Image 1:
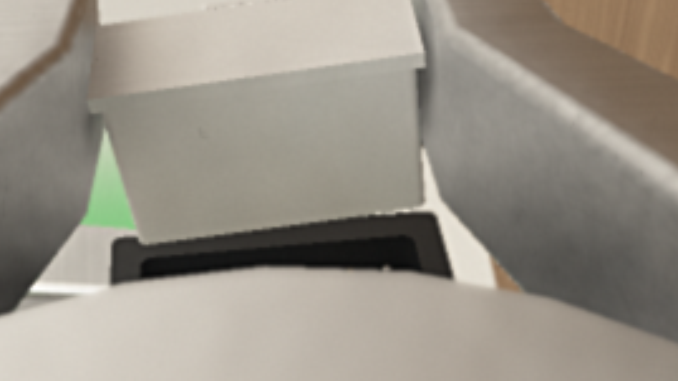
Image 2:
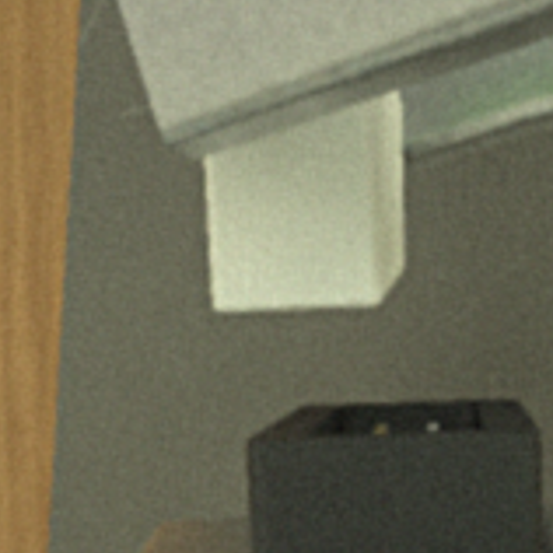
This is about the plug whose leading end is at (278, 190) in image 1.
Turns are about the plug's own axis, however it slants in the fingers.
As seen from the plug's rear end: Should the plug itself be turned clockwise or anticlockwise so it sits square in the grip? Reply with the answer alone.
Clockwise
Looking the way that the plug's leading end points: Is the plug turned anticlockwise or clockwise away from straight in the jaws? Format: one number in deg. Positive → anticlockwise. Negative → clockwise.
+2
